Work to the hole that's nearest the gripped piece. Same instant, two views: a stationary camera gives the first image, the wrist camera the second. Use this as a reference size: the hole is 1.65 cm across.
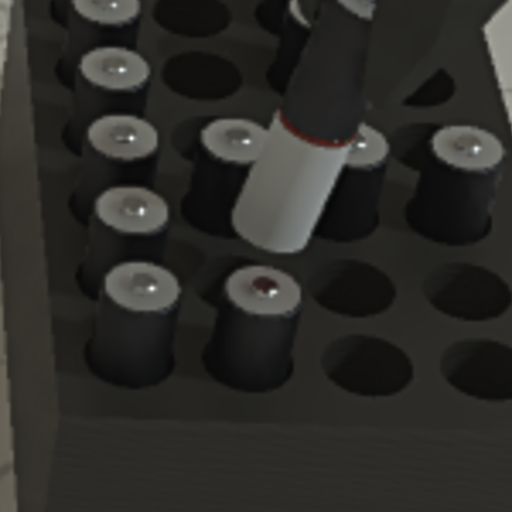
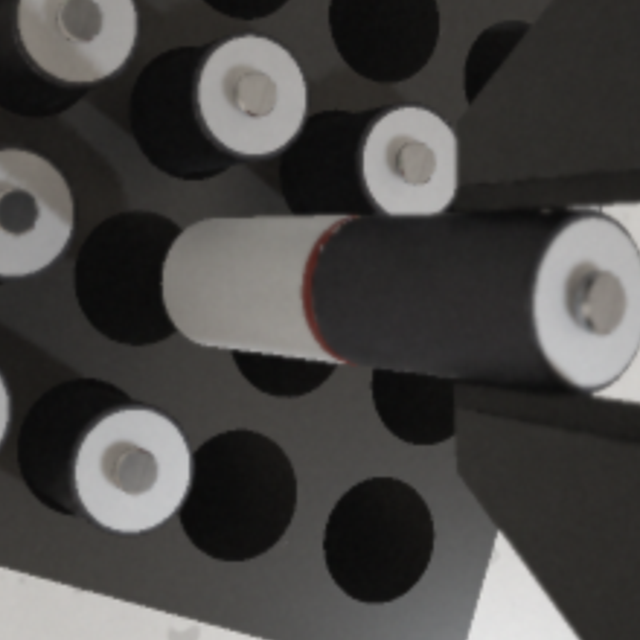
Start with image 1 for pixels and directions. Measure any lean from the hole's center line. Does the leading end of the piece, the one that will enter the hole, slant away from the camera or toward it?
toward
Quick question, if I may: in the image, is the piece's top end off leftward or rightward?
It is off 10° rightward.
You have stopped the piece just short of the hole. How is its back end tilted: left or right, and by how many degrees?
Right, 10°
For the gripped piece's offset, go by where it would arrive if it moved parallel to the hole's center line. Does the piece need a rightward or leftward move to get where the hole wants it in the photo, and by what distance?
Leftward, 3.8 mm
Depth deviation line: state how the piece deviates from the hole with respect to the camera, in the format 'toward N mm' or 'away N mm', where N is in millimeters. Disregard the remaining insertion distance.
away 2.1 mm
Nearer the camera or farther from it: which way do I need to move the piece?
Nearer the camera.
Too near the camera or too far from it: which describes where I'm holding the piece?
Too far from it.
